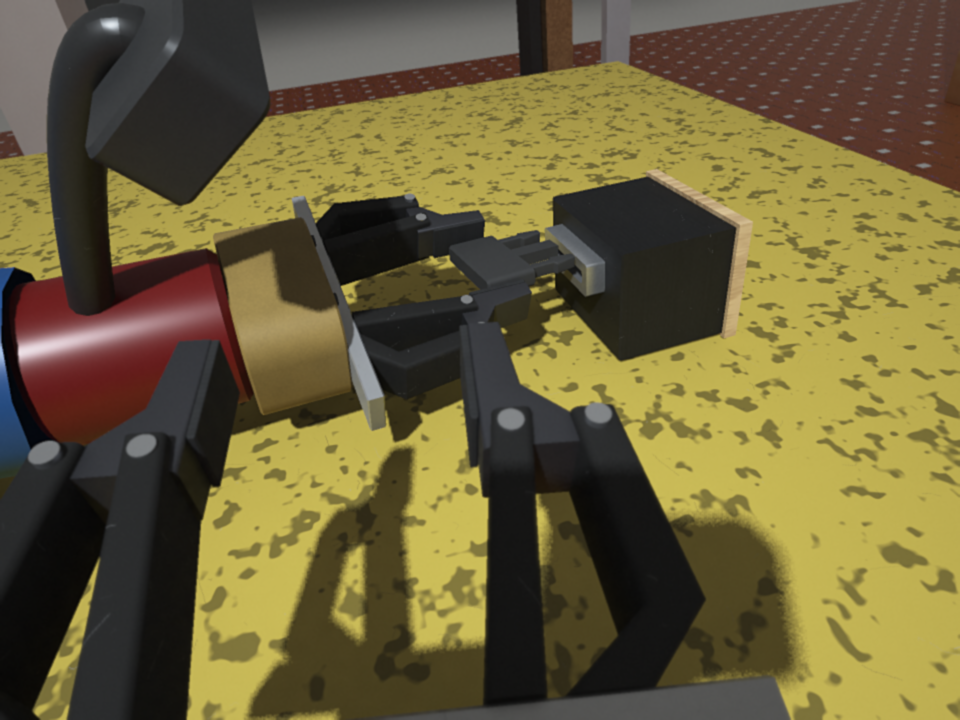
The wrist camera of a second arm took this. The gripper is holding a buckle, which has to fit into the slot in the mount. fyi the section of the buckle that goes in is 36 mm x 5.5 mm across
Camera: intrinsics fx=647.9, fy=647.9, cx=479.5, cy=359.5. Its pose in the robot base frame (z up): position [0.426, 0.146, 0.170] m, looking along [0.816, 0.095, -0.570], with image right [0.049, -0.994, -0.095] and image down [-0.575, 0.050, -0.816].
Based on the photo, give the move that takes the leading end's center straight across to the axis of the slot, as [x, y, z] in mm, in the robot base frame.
[-2.0, -0.8, -6.3]
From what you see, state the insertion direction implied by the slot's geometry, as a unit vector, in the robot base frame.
[0.35, -0.94, 0.00]
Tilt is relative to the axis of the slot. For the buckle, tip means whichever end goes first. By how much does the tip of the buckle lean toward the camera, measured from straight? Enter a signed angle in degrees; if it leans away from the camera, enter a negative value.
-9°
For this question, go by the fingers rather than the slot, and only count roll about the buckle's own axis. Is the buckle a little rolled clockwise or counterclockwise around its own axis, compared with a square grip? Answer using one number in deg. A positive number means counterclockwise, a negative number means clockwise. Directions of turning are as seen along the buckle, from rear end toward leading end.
+16
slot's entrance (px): (564, 260)
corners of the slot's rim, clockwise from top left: (548, 239), (581, 271), (581, 283), (549, 251)
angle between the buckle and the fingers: 3°
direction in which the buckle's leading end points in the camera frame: [0.89, -0.29, 0.34]
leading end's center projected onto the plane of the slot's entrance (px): (562, 246)
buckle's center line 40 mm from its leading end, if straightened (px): (469, 267)
